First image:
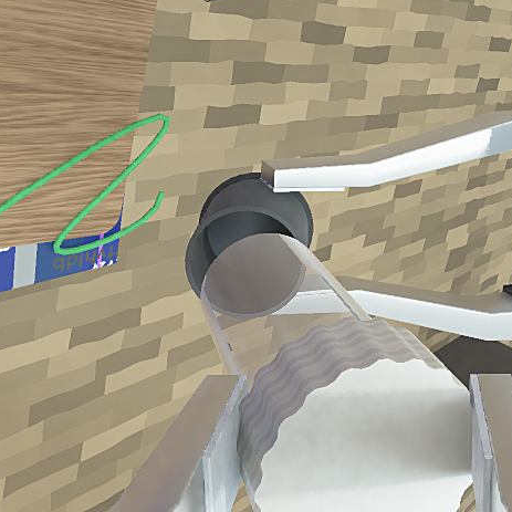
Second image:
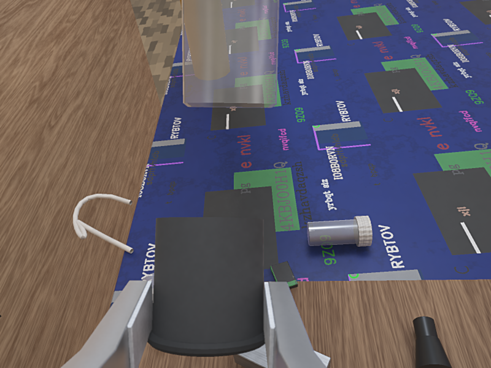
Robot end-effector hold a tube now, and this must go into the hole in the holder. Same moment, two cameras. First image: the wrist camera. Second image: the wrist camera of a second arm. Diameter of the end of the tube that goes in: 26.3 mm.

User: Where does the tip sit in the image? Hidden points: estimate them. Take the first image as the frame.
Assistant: [262, 290]
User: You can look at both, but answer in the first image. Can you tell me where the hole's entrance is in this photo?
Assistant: [246, 263]
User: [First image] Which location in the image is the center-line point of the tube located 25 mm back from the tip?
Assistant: [293, 339]
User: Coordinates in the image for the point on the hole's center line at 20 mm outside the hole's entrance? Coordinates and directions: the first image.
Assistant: [238, 292]
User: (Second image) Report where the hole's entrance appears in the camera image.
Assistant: [210, 219]
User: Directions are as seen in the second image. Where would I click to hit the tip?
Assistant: [230, 107]
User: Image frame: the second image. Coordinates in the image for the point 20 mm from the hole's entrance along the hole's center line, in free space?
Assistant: [211, 150]
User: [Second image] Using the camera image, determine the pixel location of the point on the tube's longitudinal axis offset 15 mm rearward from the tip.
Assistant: [230, 52]
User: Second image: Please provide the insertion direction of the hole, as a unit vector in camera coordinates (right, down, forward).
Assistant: [-0.01, 0.99, -0.13]
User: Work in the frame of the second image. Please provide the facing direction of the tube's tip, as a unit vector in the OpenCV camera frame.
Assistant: [-0.01, 0.98, 0.17]
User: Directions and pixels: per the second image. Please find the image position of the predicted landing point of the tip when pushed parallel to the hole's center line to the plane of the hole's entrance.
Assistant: [228, 218]
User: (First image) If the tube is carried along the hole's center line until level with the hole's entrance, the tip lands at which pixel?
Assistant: [271, 244]
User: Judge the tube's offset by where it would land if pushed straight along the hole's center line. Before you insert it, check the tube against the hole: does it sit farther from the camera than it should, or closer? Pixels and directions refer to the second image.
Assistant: Closer
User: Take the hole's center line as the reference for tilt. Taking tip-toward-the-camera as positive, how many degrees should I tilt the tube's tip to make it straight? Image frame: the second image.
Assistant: 17.4 degrees
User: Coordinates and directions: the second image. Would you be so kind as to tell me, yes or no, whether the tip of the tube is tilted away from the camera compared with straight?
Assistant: Yes
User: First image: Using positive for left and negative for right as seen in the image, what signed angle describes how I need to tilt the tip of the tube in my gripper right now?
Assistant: -17.1°
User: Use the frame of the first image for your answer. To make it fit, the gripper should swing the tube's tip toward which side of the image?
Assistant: Right
